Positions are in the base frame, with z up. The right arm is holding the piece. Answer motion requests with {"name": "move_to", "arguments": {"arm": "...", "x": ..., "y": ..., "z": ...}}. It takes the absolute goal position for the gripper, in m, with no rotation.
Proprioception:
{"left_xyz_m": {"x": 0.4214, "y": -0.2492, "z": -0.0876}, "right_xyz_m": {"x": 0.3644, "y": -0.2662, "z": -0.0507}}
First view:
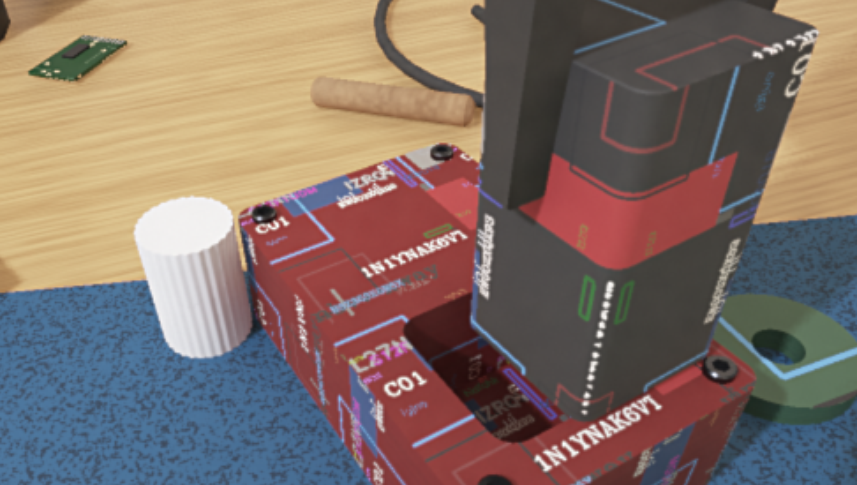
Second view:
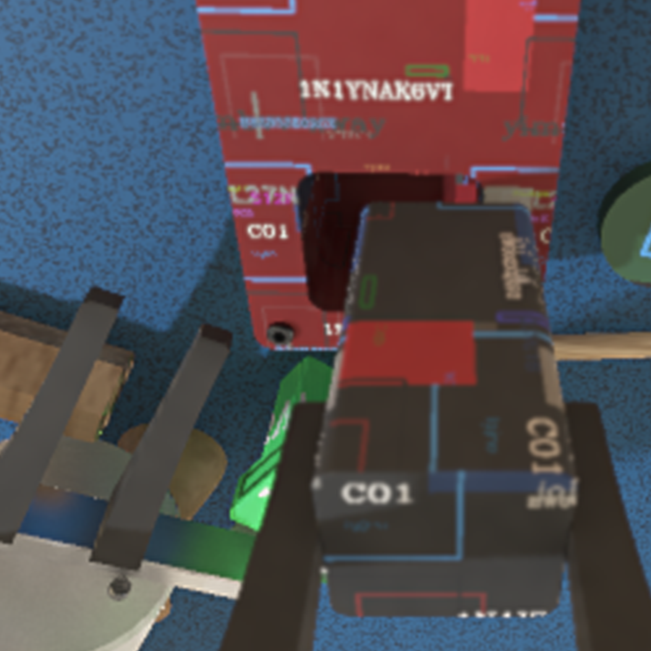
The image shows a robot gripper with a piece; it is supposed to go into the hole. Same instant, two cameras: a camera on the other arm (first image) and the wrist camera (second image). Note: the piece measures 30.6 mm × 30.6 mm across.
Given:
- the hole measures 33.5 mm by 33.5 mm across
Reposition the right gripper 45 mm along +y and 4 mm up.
{"name": "move_to", "arguments": {"arm": "right", "x": 0.3644, "y": -0.2212, "z": -0.0467}}
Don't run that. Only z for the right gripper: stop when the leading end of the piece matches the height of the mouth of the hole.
{"name": "move_to", "arguments": {"arm": "right", "x": 0.3644, "y": -0.2662, "z": -0.0513}}
